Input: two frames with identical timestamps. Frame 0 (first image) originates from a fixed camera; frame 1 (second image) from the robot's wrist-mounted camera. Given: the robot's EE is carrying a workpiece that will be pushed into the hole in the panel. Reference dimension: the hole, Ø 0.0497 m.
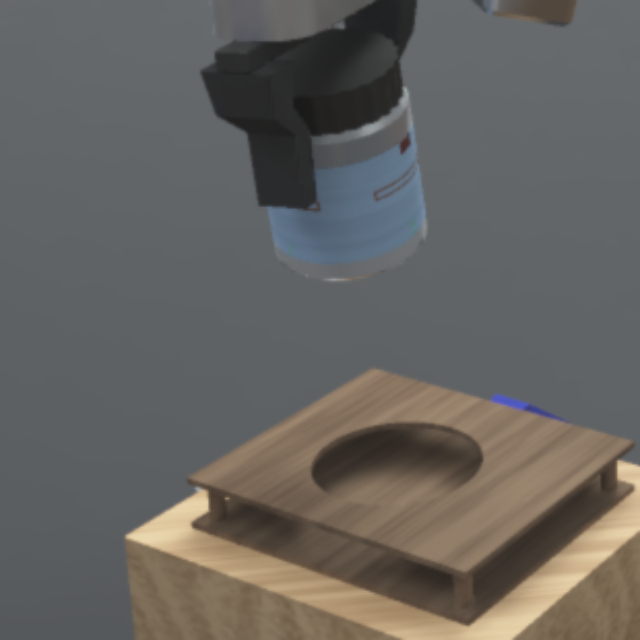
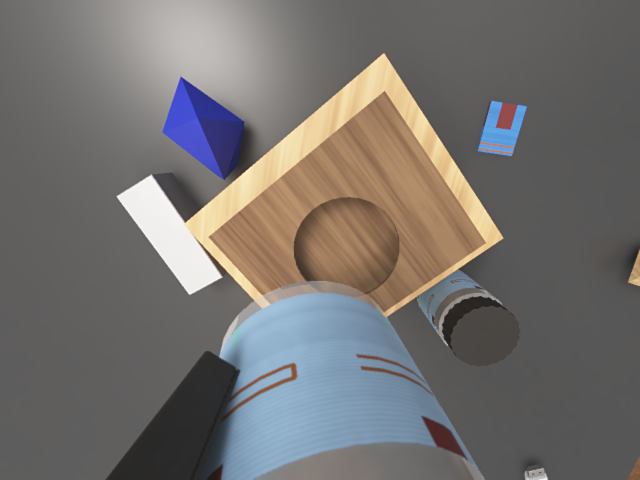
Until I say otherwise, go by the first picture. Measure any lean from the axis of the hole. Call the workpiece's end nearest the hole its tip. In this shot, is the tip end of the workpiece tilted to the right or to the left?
It's tilted to the right.

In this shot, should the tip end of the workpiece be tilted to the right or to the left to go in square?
It should be tilted to the left.

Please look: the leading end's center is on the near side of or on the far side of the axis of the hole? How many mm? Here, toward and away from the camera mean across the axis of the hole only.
far side, 14.0 mm

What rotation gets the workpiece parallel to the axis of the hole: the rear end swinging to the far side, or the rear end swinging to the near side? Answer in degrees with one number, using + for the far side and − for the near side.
10
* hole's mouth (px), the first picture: (397, 461)
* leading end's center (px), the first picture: (352, 242)
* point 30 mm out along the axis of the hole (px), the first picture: (392, 367)
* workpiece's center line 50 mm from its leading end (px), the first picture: (327, 89)
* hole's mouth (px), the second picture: (346, 250)
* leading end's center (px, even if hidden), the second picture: (308, 349)
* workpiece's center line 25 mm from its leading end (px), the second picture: (326, 453)
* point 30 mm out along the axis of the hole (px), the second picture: (354, 275)
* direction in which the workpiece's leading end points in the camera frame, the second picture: [-0.16, -0.36, 0.92]
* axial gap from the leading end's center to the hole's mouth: 63.5 mm
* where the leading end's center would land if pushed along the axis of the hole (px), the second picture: (313, 262)
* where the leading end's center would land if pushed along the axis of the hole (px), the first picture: (365, 442)

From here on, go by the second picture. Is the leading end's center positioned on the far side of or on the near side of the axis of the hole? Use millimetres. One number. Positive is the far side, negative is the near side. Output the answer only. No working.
4.5

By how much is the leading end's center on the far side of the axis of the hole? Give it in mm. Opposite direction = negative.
4.5
